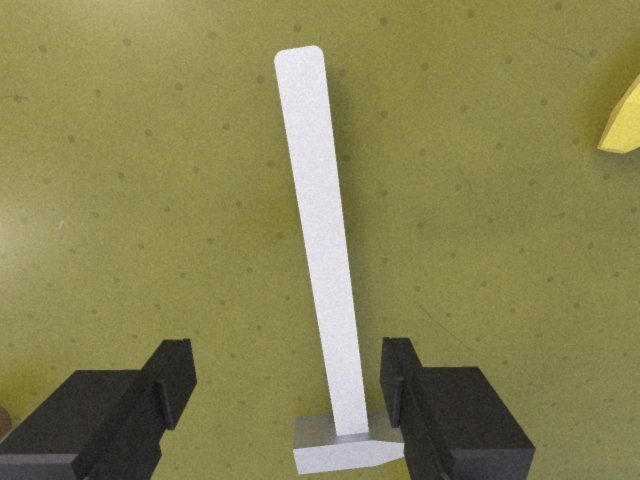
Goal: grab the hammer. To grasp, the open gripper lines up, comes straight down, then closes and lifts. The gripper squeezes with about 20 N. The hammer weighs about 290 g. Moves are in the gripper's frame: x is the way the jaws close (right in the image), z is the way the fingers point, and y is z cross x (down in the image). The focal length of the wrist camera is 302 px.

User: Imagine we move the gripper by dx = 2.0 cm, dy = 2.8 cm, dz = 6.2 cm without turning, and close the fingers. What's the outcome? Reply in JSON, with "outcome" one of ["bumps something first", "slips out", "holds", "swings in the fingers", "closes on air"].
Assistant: {"outcome": "holds"}
